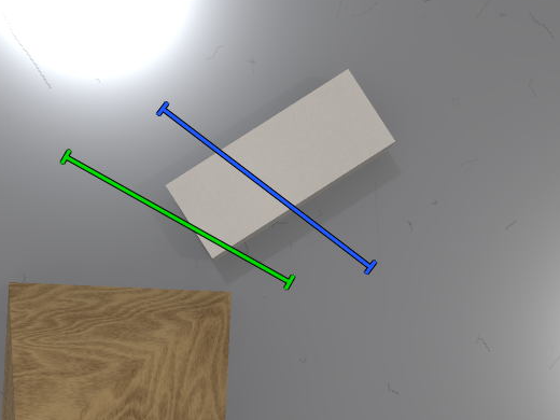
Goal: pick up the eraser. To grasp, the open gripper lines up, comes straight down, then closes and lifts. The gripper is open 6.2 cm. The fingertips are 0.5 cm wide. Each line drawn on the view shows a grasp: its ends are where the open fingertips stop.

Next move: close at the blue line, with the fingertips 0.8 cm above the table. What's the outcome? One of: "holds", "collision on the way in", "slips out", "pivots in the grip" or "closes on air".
holds
